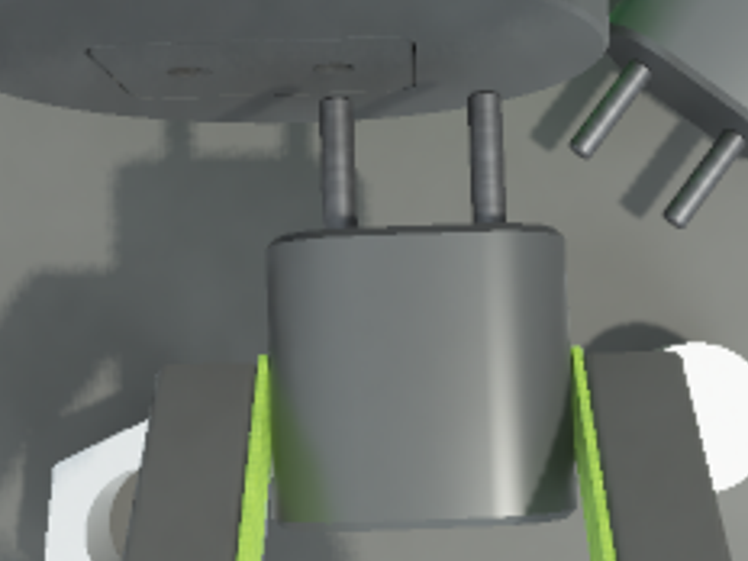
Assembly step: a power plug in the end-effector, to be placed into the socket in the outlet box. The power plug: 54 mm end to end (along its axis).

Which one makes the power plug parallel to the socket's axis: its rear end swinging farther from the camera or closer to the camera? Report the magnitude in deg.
1° farther
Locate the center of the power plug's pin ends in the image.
(410,96)
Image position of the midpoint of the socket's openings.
(261,70)
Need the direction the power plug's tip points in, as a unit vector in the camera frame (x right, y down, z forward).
[-0.04, -0.99, 0.10]
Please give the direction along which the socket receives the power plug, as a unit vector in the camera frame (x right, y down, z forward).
[-0.03, -1.00, 0.09]
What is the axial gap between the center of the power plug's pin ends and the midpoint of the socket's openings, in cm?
0.46
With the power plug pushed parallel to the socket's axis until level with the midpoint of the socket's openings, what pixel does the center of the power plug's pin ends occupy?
(409,60)
